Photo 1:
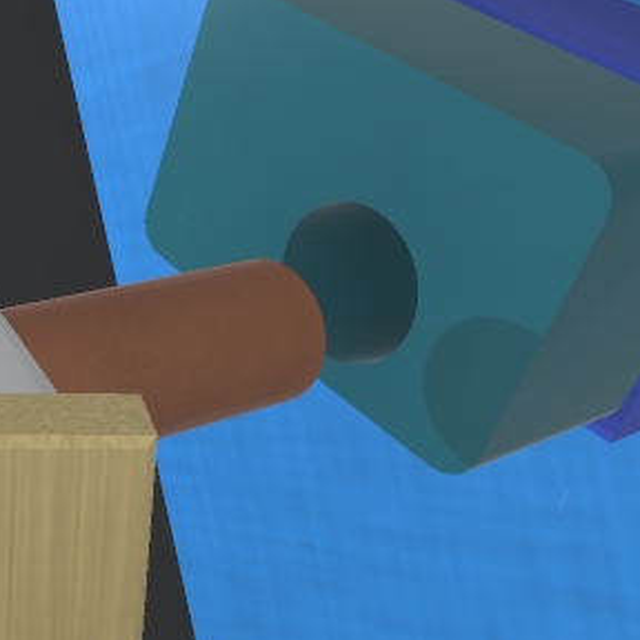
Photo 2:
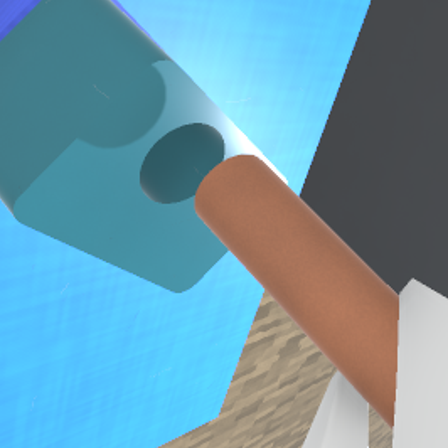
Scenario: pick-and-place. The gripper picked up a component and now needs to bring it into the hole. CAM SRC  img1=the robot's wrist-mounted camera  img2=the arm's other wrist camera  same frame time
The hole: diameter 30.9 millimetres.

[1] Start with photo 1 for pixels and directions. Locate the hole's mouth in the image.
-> [346, 283]
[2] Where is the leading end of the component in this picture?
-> [266, 330]
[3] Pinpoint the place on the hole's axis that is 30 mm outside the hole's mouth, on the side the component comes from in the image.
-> [232, 310]
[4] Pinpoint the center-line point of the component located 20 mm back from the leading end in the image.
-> [185, 350]
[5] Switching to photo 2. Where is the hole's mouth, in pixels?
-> [184, 164]
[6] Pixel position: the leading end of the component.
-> [231, 189]
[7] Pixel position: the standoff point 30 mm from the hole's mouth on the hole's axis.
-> [239, 222]
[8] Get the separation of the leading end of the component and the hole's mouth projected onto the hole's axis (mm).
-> 20.3
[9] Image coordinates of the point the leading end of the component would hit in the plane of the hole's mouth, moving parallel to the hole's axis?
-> [193, 150]
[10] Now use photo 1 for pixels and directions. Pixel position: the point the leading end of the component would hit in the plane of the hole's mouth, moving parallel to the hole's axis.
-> [341, 311]
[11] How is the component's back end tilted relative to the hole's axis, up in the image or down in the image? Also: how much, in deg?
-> 1° up
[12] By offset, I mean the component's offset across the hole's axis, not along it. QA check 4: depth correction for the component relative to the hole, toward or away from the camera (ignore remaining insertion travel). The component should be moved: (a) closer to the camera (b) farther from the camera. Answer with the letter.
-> a
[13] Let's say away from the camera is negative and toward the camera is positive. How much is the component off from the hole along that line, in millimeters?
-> -2.7 mm
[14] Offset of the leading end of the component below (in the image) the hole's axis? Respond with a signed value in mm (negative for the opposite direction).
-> +4.9
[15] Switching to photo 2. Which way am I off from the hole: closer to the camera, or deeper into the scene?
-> Closer to the camera.
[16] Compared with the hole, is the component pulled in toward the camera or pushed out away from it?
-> Pulled in
